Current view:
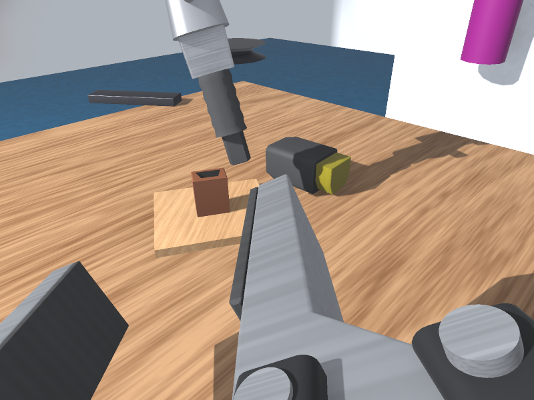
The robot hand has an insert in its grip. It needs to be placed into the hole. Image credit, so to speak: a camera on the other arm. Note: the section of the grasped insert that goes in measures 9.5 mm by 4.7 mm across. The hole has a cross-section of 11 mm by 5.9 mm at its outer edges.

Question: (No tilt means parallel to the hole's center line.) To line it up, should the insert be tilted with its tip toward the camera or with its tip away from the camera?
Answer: Tilt it 14° with its tip away from the camera.
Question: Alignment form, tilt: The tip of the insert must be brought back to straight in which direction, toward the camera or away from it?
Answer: The tip must be brought back 14° away from the camera.
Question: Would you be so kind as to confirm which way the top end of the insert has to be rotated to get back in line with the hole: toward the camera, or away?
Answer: Toward
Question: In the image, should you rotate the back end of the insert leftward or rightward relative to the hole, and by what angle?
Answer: Rightward, 13°
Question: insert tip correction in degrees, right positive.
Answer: -13
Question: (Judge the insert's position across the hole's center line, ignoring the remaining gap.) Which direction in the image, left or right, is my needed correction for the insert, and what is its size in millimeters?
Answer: Left, 14 mm
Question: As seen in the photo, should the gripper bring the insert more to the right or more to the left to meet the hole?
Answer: It should bring it more to the left.
